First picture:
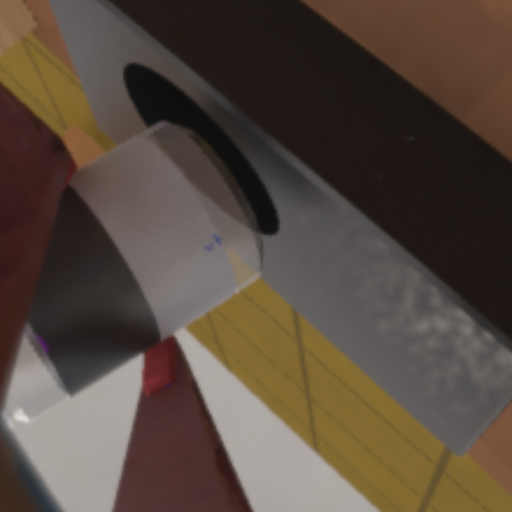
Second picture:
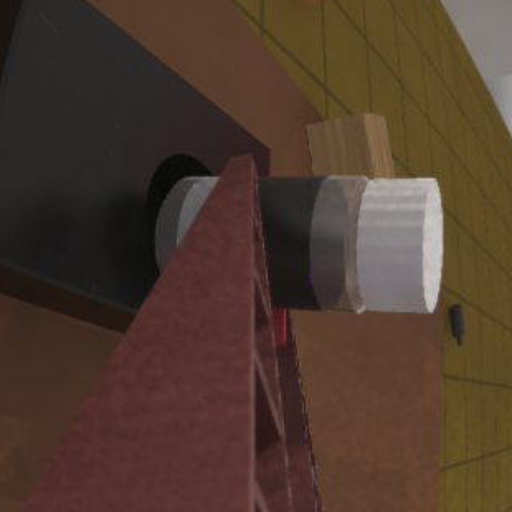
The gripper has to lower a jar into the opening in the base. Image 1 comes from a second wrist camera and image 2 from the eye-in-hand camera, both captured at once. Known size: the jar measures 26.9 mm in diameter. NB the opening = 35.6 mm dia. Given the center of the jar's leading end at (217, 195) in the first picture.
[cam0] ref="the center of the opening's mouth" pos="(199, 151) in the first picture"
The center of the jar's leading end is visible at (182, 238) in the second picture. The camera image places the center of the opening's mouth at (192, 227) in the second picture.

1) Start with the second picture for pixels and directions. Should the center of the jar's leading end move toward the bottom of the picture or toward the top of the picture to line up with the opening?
up

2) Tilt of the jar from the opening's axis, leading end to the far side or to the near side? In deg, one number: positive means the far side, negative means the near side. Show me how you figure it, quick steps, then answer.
If it were straight, the jar would be seen about 55° from end-on
It's seen about 61° from end-on
Its rear end leans 61 - 55 = 6° to the far side, so its leading end points to the near side
So: -6

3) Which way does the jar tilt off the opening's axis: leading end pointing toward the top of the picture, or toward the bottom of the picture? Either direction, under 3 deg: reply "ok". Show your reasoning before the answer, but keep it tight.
Leading end at (182, 238)
50 mm back along its center line: (412, 245)
If it were straight, that would be at (403, 205)
The difference has a component of 42.0 px toward the bottom of the picture
At about 5.3 px/mm, that's 42.0 / 5.3 = 7.9 mm
Its rear end leans asin(7.9 / 50) = 9° that way, so its leading end points toward the top of the picture
So: up

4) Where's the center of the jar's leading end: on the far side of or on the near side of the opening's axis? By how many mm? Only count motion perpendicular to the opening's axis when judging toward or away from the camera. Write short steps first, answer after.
The second picture: leading end at (182, 238), opening at (192, 227)
The first picture: leading end at (217, 195), opening at (199, 151)
Let g be the gap along the axis, d the offset away from the second picture's camera, and s the offset downward in the second picture
s ≈ 2.2 mm
In the second picture it looks -2.5 mm out along the axis: 0.83 g + 0.56 d = -2.5
In the first picture it looks 6.6 mm across the axis (down is positive): -0.68 d - 0.73 s = 6.6
Solving: g = 5.1 mm, d = -12.1 mm
So: near side, 12.1 mm

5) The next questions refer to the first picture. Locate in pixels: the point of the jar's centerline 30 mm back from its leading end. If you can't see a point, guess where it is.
(41, 302)

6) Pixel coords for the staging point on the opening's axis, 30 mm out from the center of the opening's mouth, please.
(56, 278)

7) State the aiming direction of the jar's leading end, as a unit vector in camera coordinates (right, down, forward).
[0.83, -0.48, 0.29]

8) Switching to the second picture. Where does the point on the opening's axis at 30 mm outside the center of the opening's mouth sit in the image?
(306, 210)

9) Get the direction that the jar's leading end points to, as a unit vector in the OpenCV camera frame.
[-0.91, 0.02, 0.42]

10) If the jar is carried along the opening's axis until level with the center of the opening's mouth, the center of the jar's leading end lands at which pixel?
(163, 241)

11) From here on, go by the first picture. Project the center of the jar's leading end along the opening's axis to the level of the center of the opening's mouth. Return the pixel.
(241, 172)

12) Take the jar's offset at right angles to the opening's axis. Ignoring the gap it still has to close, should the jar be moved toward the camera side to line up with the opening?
No

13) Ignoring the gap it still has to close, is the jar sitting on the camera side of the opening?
Yes
